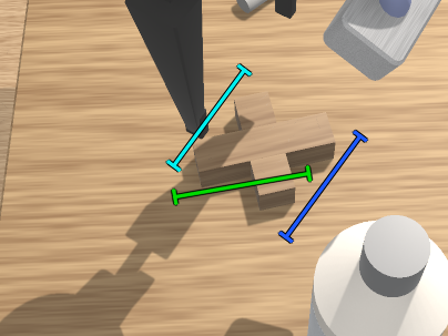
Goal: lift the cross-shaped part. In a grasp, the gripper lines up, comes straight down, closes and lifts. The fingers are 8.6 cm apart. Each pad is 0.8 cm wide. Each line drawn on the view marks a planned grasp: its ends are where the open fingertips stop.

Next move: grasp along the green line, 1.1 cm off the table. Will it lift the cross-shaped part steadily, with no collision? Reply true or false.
true
